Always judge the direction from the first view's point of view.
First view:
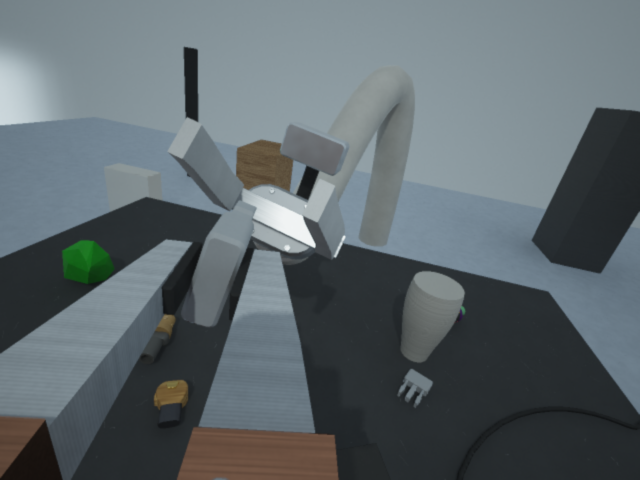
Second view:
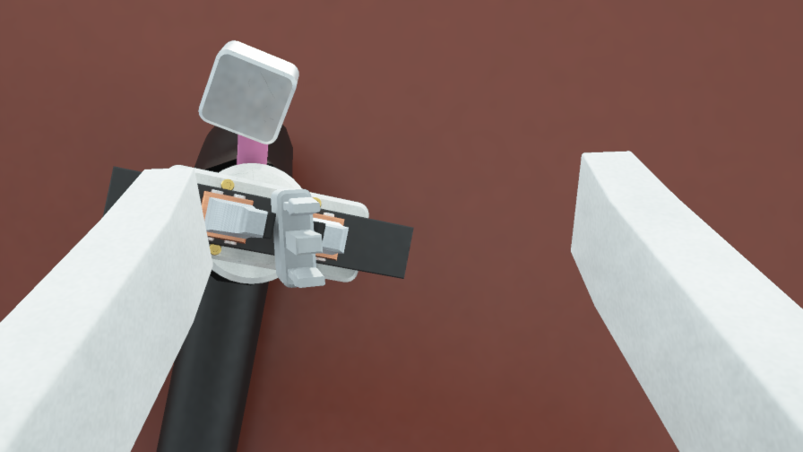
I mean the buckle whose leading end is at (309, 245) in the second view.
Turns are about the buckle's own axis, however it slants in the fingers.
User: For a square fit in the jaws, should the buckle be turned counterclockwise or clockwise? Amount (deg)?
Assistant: Counterclockwise, 16°
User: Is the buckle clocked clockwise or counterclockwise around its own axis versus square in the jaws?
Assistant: Clockwise
